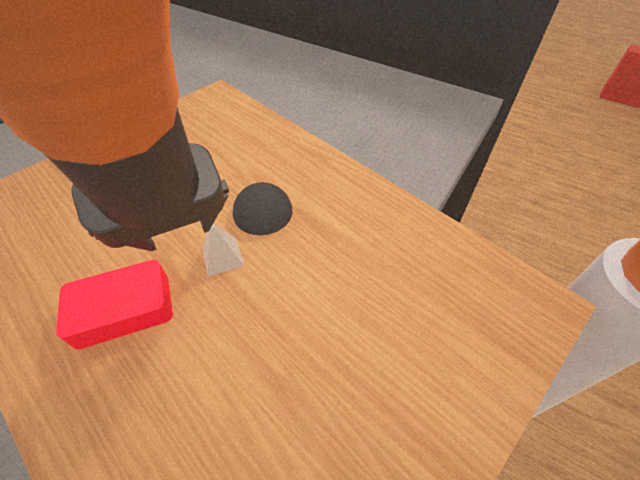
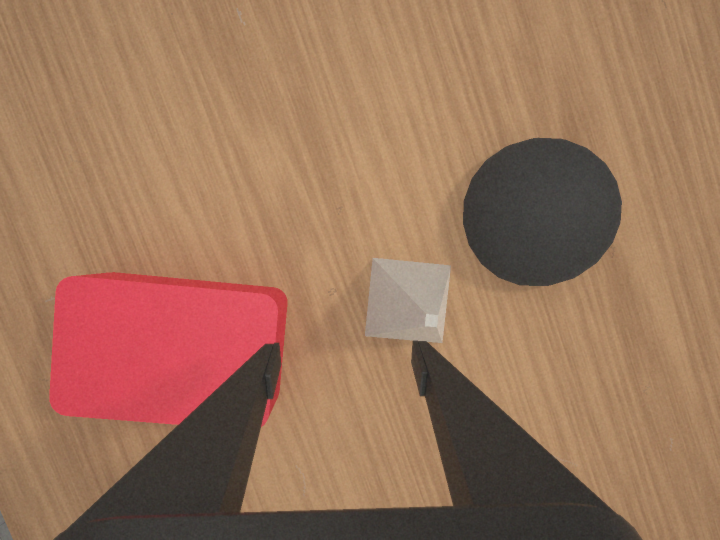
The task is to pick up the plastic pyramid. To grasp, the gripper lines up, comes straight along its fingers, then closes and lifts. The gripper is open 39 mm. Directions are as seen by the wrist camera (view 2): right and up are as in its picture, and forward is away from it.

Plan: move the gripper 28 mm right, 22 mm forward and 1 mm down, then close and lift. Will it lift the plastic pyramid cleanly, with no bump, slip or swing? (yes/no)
no

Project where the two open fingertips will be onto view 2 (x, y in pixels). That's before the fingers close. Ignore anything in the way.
(371, 341) and (480, 339)

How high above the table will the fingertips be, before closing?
33 mm
